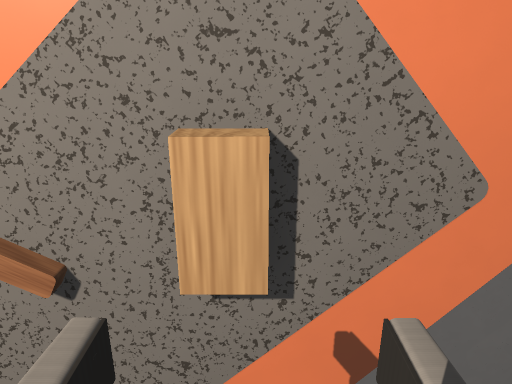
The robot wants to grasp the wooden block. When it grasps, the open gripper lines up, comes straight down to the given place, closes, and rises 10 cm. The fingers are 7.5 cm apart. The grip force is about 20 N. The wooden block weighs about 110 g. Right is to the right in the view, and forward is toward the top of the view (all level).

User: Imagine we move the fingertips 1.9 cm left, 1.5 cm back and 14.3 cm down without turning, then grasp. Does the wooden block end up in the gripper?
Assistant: Yes

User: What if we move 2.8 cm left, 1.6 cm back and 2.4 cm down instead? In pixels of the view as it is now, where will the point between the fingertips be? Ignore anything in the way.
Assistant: (169, 337)

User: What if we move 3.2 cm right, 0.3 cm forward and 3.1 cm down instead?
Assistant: (337, 279)
